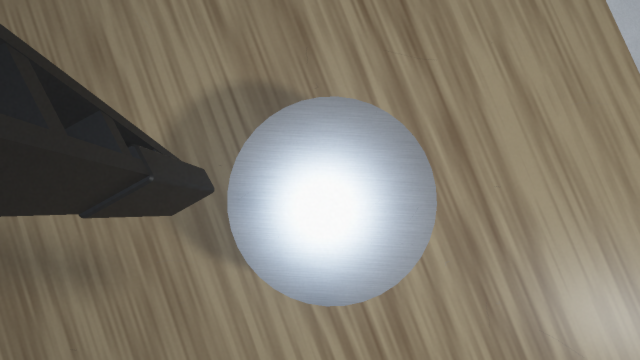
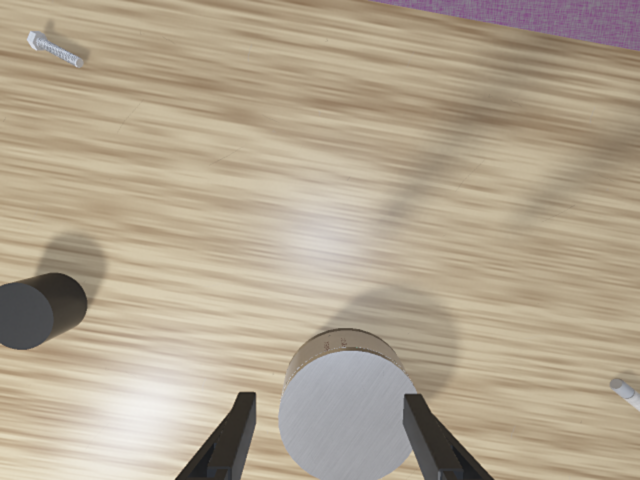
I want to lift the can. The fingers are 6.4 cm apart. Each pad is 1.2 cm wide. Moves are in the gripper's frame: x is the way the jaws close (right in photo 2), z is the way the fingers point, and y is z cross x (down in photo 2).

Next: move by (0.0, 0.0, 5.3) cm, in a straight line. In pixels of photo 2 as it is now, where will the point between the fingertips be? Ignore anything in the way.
(326, 352)

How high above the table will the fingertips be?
2.7 cm

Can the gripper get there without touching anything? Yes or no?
No

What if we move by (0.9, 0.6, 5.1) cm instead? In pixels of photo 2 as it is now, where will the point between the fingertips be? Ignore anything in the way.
(340, 364)

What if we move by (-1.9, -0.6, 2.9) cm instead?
(292, 362)
